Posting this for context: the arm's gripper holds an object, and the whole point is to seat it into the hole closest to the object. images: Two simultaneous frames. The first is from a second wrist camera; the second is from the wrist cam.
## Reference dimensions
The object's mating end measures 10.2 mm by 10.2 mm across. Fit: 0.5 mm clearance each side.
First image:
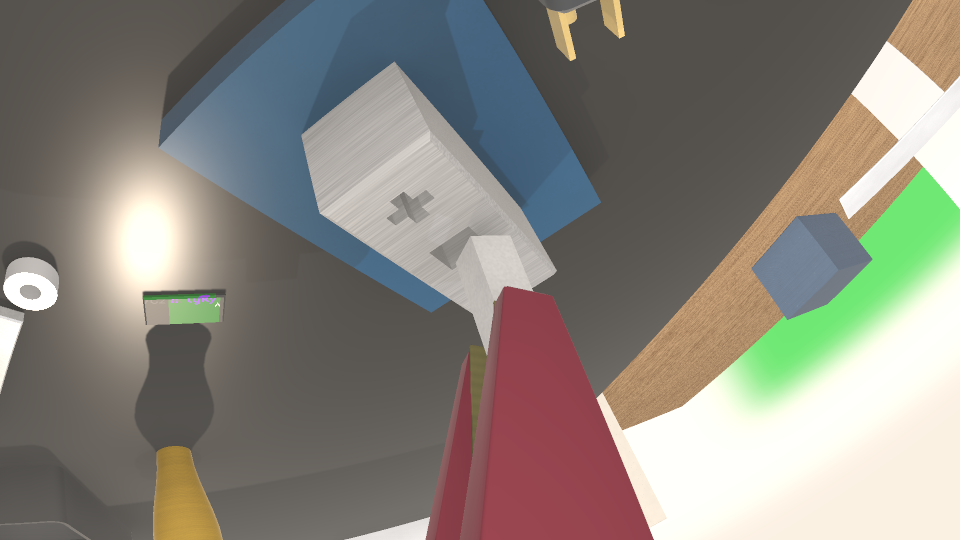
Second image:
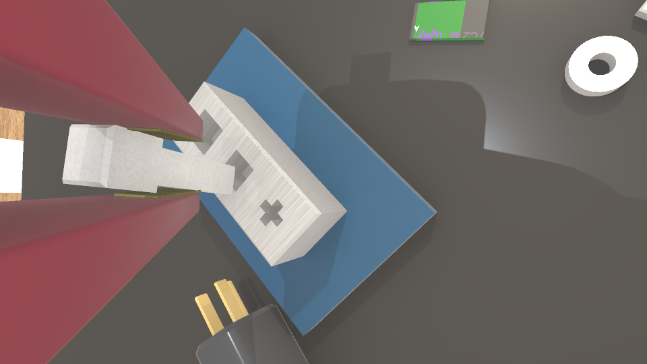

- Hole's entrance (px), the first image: (460, 249)
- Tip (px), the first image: (482, 249)
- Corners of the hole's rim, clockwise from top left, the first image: (429, 252), (468, 226), (489, 245), (452, 270)
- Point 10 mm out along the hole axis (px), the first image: (475, 281)
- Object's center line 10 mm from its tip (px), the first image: (495, 285)
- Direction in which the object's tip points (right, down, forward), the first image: [-0.29, -0.81, 0.51]
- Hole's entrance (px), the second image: (236, 170)
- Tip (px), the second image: (221, 179)
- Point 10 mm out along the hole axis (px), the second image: (218, 168)
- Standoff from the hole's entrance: 4 mm
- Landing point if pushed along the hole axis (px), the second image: (228, 180)
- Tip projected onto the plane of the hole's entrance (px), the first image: (476, 237)
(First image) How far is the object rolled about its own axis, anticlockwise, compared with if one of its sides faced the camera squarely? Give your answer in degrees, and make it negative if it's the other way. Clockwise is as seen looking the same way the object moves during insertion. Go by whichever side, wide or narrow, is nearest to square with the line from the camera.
-33
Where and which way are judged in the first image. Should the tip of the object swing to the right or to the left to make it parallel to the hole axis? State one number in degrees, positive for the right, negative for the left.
-5
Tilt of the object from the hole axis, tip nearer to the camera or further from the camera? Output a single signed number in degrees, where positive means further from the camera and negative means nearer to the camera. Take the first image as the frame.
-1
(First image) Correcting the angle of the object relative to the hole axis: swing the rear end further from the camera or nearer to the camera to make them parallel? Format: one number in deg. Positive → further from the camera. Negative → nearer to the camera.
-1
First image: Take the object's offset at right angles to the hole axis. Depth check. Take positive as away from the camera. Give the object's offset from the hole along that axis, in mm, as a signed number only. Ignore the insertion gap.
-1
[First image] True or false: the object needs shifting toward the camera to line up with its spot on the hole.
False
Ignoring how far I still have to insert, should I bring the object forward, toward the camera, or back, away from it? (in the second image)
I should bring it forward.
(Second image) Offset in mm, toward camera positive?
-3 mm
